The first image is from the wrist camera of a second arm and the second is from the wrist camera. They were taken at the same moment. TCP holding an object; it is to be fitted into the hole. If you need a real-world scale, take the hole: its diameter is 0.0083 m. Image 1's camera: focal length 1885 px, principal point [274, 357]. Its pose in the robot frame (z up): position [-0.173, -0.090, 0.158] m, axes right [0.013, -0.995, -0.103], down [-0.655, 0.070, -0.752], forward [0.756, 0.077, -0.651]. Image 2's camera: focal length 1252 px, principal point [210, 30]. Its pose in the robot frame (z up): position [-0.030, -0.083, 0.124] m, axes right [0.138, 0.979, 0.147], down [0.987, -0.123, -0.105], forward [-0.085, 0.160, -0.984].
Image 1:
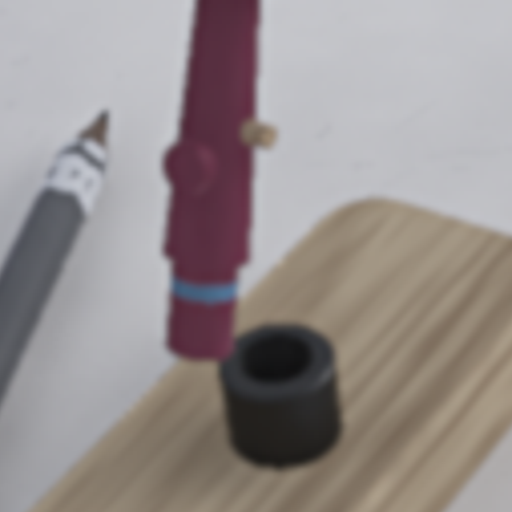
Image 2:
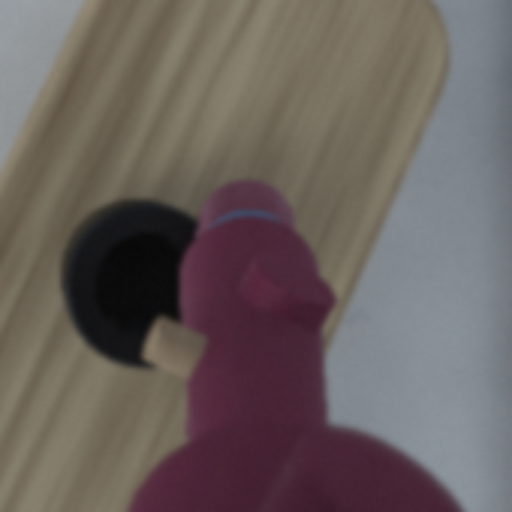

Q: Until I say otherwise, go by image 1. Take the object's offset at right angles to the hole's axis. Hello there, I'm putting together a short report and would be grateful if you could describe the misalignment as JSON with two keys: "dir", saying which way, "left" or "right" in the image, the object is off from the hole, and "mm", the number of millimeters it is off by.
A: {"dir": "left", "mm": 8.0}
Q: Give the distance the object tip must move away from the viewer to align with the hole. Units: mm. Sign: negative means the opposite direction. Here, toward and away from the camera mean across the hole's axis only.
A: +3.0
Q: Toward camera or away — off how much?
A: 3.0 mm toward the camera.
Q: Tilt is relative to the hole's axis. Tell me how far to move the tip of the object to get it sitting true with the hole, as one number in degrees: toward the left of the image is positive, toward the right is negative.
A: -13°
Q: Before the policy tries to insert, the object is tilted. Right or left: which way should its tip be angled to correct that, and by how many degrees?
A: Right, 13 degrees
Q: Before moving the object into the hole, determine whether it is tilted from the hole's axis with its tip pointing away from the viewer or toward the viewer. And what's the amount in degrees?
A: toward, 16°
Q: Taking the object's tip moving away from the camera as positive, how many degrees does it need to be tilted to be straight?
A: 16°
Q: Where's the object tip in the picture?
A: [198, 348]
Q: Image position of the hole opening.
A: [276, 358]
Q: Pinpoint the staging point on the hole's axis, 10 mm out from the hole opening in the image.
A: [266, 286]
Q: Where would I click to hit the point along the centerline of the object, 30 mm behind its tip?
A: [222, 67]
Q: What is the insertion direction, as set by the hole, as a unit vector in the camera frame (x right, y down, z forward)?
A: [0.10, 0.75, 0.65]
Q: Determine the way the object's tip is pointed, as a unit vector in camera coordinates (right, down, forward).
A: [-0.09, 0.91, 0.39]
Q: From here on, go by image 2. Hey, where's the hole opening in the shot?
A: [147, 285]
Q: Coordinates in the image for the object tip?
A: [246, 223]
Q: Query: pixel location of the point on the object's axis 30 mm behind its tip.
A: [259, 438]
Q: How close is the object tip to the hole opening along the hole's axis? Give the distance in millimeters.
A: 5.6 mm
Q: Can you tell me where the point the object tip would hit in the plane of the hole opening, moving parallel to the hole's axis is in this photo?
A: [234, 219]
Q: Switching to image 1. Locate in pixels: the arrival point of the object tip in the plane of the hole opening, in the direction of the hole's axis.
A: [205, 388]
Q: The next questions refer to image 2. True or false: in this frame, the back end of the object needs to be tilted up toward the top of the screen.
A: True
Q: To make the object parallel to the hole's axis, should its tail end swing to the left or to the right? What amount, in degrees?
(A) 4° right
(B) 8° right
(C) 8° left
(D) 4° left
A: B
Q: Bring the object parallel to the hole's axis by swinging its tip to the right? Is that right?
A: no
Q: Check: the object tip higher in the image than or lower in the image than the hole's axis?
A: higher
